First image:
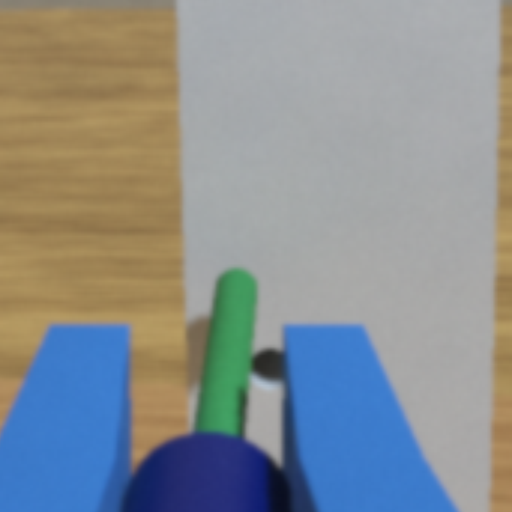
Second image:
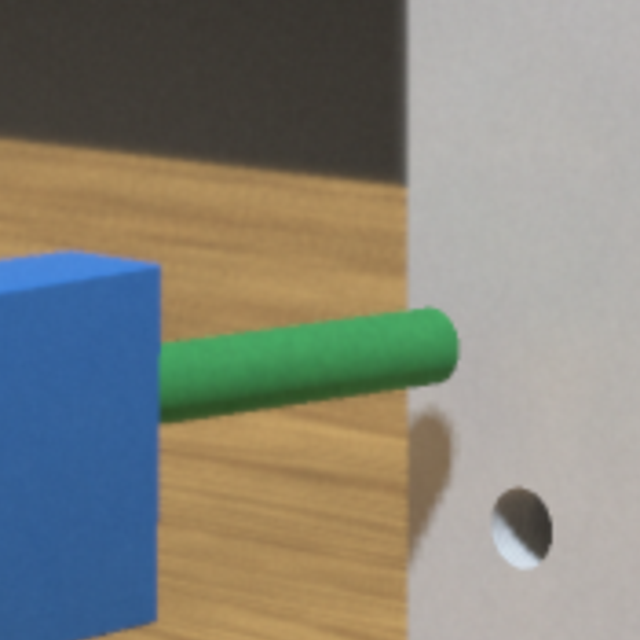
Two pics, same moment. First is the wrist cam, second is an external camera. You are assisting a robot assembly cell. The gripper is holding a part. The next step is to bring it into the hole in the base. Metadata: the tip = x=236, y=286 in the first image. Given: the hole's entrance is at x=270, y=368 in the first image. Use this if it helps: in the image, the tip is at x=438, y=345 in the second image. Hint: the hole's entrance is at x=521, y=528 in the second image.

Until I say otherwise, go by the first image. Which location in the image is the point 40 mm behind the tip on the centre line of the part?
x=213, y=475
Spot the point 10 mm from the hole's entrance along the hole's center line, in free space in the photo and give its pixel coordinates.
x=274, y=411
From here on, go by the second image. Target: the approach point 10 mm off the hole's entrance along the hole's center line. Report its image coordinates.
x=397, y=554
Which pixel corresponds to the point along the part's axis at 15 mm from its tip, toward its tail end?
x=232, y=374
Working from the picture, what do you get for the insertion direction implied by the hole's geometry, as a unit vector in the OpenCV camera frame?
[0.65, -0.08, 0.76]
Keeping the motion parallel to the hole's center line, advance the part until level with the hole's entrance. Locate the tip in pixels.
x=477, y=338
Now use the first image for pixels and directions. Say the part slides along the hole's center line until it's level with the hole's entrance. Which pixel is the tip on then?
x=236, y=275
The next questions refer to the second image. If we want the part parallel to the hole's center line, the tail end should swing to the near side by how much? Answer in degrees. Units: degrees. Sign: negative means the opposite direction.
3
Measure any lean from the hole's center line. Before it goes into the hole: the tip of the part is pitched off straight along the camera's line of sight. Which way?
Toward the lens
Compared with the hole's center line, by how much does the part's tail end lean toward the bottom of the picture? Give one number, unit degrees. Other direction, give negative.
-1
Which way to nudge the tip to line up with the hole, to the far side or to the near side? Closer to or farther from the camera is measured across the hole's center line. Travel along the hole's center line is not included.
near side
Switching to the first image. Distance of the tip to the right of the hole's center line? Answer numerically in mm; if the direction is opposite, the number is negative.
-2.7
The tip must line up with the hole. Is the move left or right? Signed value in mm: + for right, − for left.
2.7
